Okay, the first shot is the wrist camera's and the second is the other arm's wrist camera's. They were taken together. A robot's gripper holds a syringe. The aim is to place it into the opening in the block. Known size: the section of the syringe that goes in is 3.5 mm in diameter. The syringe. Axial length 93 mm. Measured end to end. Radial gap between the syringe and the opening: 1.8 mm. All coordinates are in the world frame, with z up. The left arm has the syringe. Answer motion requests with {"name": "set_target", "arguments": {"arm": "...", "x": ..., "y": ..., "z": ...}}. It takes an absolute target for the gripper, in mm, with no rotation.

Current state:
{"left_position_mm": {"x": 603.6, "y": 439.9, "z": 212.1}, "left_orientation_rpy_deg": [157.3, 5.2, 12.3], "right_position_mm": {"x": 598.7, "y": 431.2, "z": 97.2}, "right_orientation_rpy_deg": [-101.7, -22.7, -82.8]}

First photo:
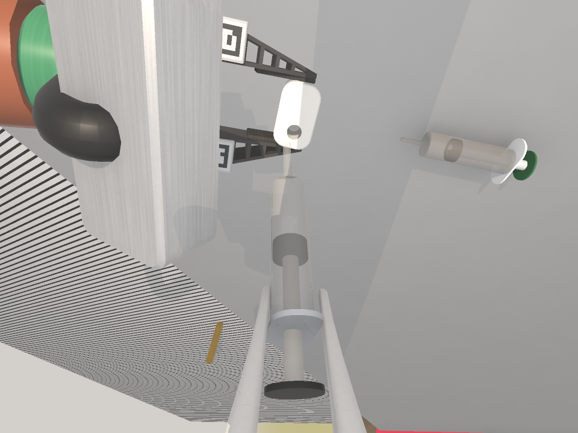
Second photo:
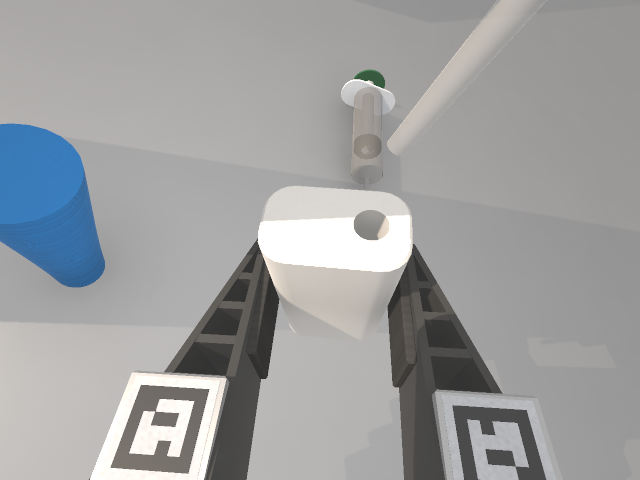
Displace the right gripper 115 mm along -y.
{"name": "set_target", "arguments": {"arm": "right", "x": 598.7, "y": 316.2, "z": 97.2}}
